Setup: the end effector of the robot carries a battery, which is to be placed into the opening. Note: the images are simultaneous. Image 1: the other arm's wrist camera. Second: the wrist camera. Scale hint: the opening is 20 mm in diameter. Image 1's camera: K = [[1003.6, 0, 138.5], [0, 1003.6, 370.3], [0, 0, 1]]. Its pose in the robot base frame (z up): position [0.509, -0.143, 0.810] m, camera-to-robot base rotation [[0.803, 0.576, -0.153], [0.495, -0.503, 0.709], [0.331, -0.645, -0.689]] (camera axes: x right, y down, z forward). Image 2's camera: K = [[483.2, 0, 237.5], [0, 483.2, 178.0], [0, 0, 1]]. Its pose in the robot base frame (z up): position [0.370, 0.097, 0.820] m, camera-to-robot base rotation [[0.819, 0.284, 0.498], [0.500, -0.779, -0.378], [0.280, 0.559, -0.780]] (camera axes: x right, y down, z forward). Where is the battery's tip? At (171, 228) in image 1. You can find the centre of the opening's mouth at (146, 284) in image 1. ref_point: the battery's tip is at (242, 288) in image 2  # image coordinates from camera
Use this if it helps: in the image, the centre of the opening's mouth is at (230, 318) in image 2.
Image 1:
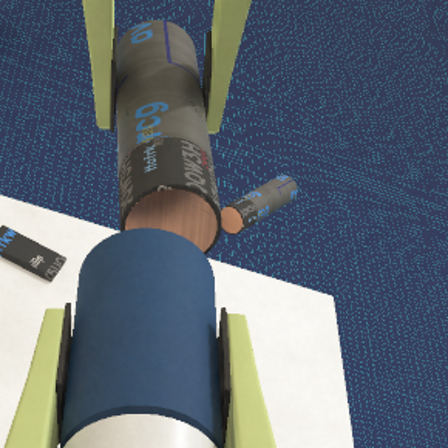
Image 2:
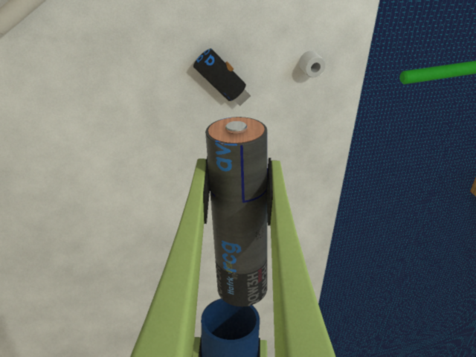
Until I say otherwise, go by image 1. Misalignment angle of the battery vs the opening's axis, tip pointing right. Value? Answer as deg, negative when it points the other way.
3
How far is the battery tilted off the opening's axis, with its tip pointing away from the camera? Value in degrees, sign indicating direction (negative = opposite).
1
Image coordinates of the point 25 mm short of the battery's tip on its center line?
(164, 153)
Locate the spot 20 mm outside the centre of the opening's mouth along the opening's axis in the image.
(148, 216)
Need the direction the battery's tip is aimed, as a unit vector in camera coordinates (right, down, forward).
[0.03, 0.69, -0.72]
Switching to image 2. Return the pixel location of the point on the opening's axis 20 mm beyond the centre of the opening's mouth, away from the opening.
(231, 280)
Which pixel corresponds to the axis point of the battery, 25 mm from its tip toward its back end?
(240, 235)
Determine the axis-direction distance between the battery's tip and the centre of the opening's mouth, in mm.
16.3
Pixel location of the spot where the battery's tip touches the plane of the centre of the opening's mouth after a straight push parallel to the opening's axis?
(241, 319)
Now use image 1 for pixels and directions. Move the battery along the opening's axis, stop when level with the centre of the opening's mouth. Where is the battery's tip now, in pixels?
(171, 284)
